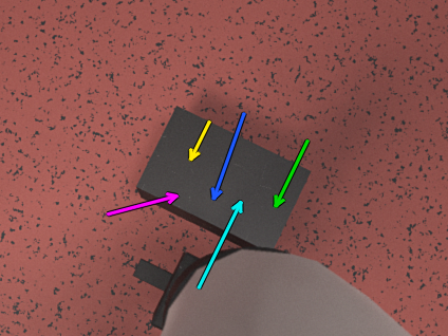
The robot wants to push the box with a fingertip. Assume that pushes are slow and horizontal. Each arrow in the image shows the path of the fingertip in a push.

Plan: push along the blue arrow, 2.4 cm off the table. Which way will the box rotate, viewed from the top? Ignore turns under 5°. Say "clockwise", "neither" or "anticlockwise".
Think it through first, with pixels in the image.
The push goes from [243, 113] to [213, 198].
In the image, it goes mostly down.
The center of mass is at [218, 185].
The push's line passes through the center of mass.
Pushing down, through the center of mass, slides it with almost no turn.
Answer: neither
